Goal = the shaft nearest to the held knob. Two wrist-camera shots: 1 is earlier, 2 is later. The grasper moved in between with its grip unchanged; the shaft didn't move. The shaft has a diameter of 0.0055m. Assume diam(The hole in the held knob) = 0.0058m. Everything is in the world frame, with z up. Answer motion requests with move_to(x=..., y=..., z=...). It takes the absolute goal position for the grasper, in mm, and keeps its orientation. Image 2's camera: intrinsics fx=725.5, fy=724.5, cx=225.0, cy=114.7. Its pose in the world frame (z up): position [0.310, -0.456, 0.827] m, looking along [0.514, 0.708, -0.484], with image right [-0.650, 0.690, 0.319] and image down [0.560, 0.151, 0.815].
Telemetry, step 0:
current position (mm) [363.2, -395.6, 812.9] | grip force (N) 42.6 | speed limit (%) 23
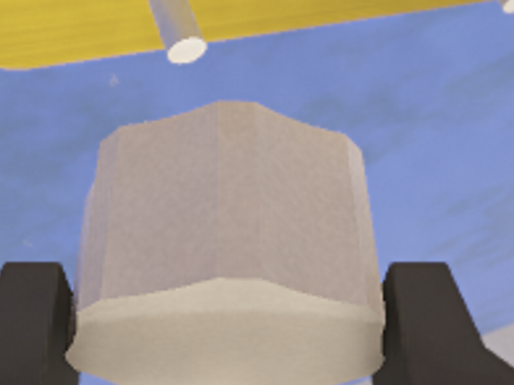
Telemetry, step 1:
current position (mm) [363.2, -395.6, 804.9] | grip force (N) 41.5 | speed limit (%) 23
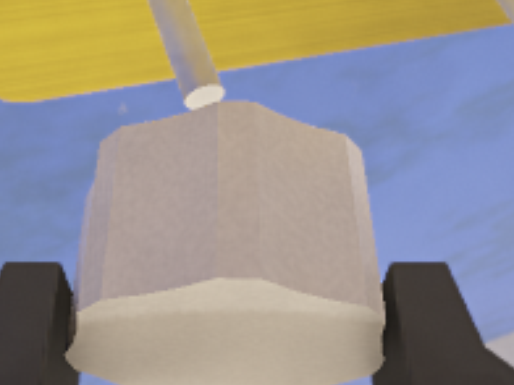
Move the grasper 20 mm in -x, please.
move_to(x=343.2, y=-395.6, z=804.9)
